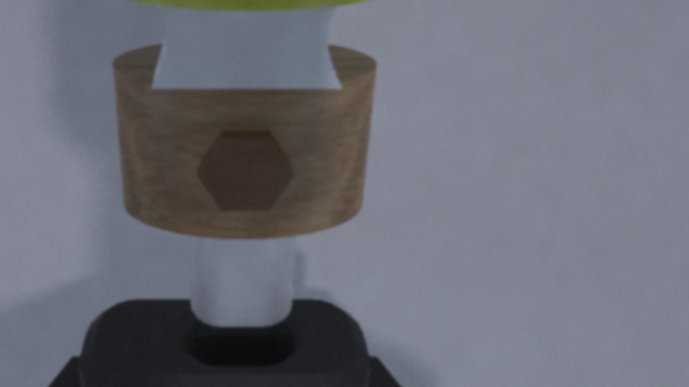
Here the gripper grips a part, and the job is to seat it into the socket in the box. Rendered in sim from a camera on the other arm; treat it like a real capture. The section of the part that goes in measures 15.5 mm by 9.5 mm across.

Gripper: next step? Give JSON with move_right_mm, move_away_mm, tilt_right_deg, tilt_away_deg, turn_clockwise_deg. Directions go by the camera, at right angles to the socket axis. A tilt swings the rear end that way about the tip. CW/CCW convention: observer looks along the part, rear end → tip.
{"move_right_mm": 0.0, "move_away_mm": 0.0, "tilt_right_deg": 0, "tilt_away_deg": 0, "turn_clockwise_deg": 0}
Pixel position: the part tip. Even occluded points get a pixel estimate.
[241, 306]
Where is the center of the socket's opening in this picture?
[240, 335]
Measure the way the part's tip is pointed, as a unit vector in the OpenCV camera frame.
[0.00, 0.89, 0.45]
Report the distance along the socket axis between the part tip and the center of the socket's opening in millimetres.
6 mm
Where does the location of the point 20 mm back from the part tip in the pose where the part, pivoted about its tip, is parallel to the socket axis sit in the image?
[242, 194]
